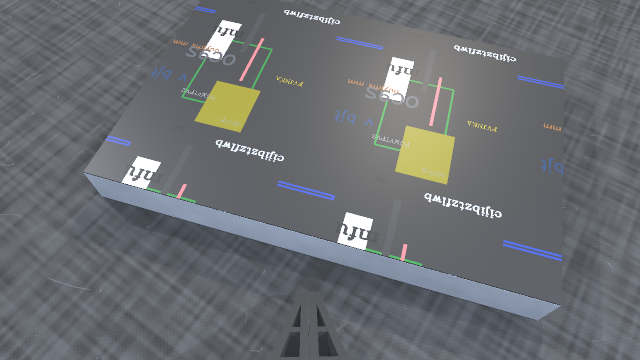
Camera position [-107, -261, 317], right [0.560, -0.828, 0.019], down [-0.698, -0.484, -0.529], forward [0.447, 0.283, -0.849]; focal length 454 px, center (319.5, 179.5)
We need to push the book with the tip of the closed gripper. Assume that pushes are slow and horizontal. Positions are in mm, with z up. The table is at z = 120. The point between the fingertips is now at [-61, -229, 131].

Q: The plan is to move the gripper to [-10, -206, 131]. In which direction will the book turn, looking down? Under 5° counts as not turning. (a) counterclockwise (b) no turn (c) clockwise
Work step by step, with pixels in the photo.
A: The push goes from [308, 305] to [330, 189].
In the photo, it goes mostly up.
The center of mass is at [345, 124].
The push's line passes through the center of mass.
Pushing up, through the center of mass, slides it with almost no turn.
Answer: b
